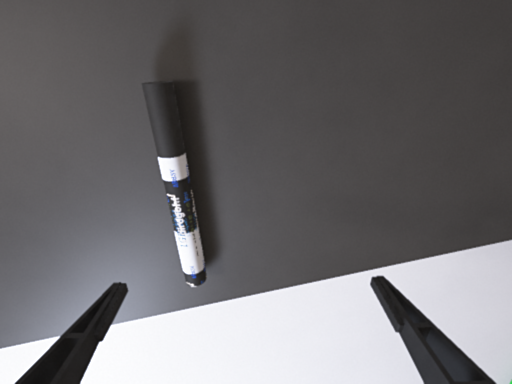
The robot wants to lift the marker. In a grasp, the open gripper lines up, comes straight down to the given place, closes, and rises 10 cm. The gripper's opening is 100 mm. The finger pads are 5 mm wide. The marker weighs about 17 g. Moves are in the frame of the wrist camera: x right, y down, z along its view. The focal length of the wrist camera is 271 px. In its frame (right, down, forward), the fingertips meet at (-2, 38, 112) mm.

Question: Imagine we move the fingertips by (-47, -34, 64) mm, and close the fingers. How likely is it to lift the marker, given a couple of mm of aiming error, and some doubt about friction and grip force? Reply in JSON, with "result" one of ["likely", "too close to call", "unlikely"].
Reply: {"result": "likely"}

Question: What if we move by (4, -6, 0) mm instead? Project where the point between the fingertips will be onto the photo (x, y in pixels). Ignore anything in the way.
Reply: (260, 268)

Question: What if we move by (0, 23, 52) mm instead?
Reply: (252, 292)

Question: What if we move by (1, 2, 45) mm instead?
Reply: (254, 260)
